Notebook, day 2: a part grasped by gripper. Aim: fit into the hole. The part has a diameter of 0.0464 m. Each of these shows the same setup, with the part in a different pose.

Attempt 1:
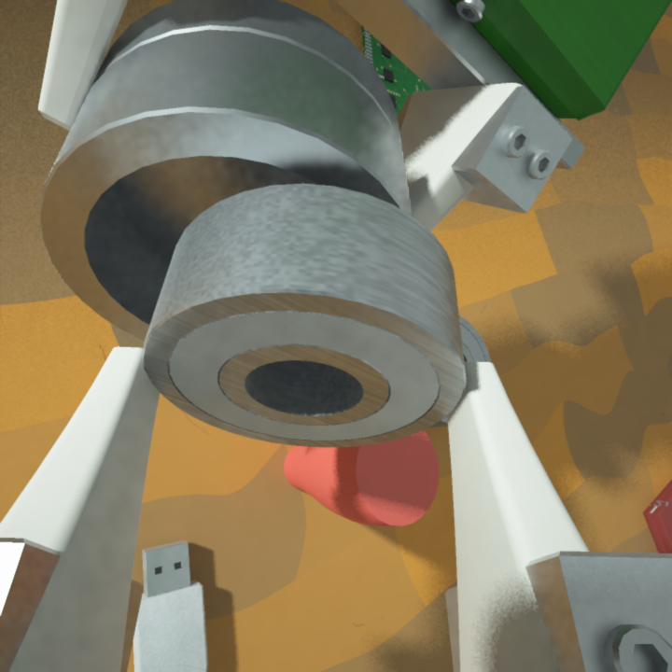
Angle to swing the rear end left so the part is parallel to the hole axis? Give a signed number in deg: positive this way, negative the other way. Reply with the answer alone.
-4
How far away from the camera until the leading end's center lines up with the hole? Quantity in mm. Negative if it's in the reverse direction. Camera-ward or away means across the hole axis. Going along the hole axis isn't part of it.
-0.2
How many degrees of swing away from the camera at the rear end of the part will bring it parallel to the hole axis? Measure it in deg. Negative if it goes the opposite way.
0
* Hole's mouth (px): (237, 278)

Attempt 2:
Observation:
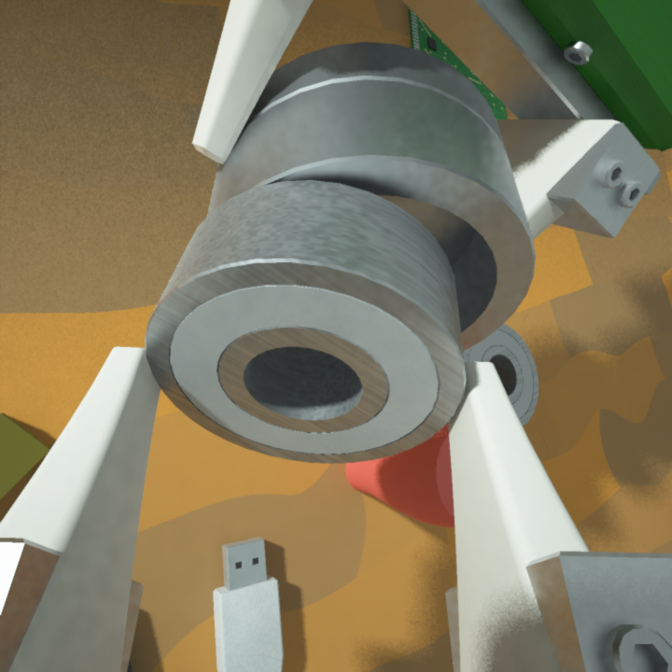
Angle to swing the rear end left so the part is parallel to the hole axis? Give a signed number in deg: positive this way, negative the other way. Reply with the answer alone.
-5
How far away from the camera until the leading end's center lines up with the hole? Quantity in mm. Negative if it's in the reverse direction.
4.0
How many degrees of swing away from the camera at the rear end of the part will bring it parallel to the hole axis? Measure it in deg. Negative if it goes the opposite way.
10
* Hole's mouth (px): (362, 297)

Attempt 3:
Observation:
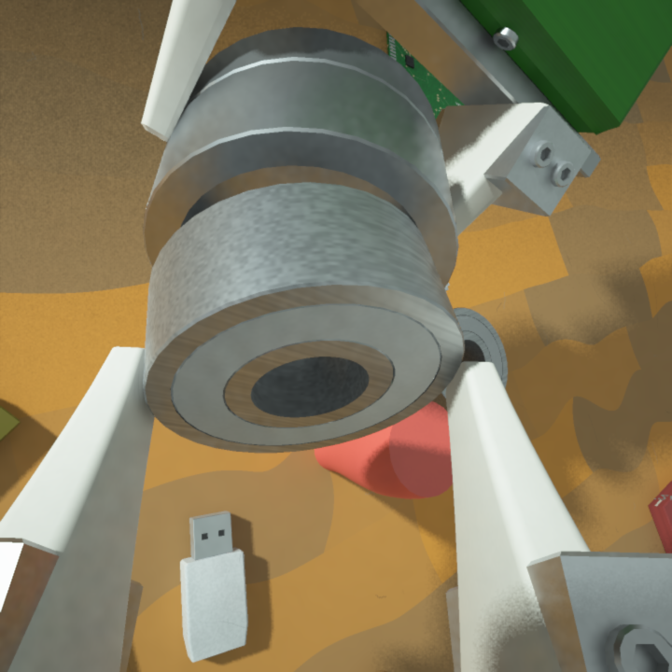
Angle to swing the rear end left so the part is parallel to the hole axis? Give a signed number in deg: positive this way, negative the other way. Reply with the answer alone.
10
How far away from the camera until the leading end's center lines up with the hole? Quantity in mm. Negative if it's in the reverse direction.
6.8
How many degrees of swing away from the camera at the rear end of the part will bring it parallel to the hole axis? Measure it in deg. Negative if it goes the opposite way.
3
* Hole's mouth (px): (302, 268)

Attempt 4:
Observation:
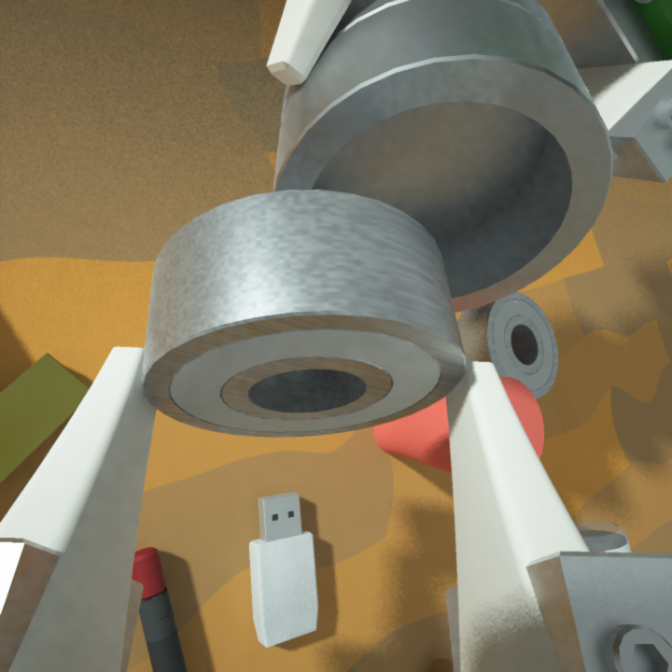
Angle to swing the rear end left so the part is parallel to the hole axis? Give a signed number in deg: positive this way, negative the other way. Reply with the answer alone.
5
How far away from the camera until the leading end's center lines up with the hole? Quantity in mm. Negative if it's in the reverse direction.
3.1
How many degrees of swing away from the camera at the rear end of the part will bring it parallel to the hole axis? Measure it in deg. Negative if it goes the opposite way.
-6
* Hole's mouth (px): (432, 224)

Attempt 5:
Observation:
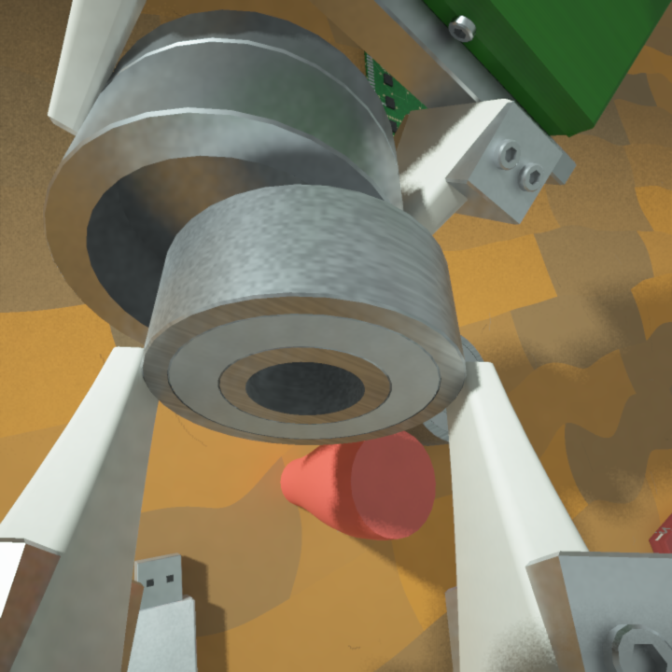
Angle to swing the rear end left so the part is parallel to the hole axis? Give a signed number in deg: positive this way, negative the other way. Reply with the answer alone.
1
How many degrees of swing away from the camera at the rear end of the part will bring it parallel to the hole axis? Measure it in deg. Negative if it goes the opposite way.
-3
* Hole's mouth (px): (234, 279)

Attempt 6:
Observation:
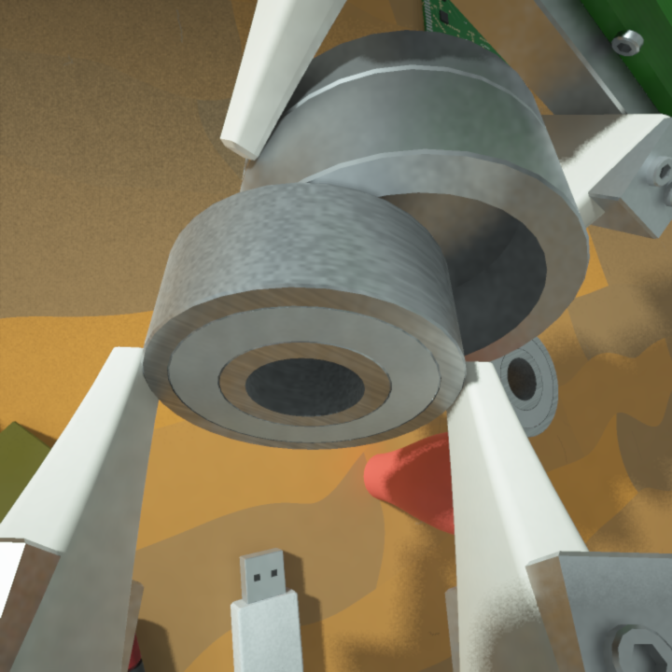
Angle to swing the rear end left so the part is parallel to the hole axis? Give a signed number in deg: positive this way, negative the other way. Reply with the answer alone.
0
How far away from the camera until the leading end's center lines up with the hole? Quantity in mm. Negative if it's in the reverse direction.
3.1
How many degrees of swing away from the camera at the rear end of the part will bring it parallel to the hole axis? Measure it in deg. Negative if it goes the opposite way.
2
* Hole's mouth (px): (400, 302)

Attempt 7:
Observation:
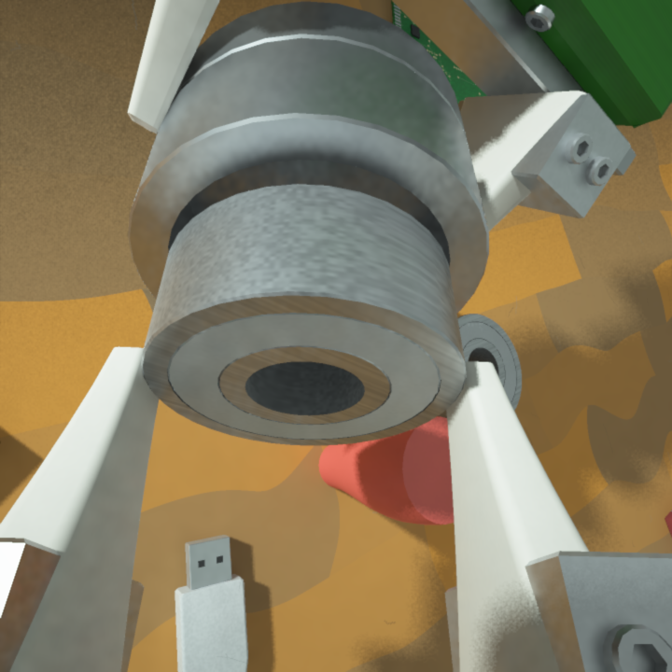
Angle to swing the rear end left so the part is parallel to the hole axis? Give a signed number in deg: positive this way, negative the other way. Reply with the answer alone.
0
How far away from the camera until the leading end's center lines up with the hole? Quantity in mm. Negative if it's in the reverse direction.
0.0
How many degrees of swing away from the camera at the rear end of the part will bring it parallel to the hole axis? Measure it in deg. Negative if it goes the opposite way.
0
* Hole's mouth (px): (310, 277)

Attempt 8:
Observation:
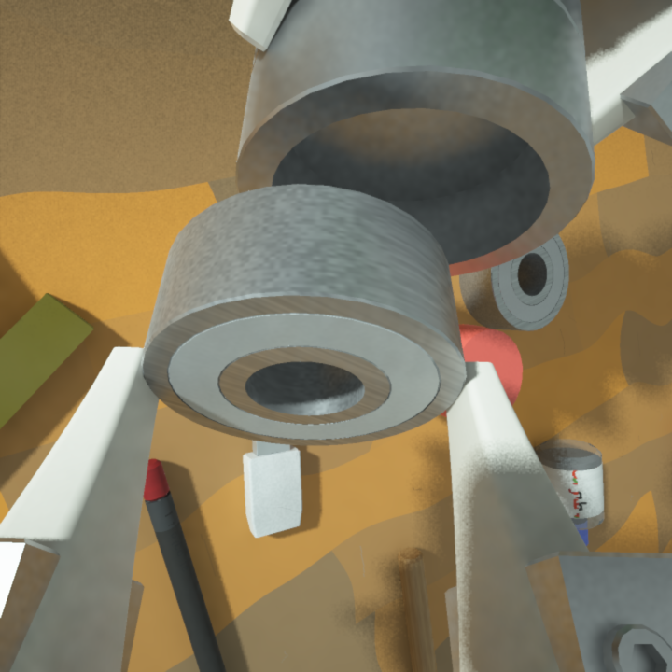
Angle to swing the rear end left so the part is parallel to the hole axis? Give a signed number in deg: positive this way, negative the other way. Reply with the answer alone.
4
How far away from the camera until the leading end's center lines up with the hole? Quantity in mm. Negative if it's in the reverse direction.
0.4
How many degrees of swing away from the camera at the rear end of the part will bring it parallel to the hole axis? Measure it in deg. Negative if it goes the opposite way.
16
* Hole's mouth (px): (403, 209)
